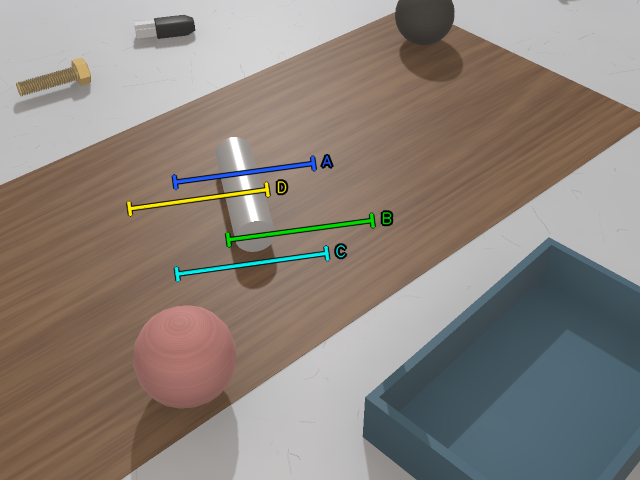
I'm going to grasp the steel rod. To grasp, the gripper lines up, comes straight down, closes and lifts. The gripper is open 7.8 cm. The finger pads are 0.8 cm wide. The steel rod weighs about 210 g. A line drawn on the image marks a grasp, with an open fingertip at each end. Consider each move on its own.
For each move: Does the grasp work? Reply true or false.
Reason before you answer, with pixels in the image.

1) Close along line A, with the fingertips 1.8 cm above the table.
Open fingertips: (175, 182) and (313, 163)
Way in: clear.
The fingers overlap it by 0.3 cm from their tips.
They meet a corner or a slope.
That's too steep for friction to hold.
Answer: false

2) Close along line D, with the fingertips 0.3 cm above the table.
Open fingertips: (129, 208) and (267, 189)
Way in: clear.
The fingers overlap it by 1.9 cm from their tips.
Width at the pads: 2.3 cm
Once gripped, the pads press on it about 10° from head-on.
Weight: about 210 g
Center of mass: (243, 191), 0.9 cm horizontally from the middle of where it's gripped
The pads can hold that.
Answer: true
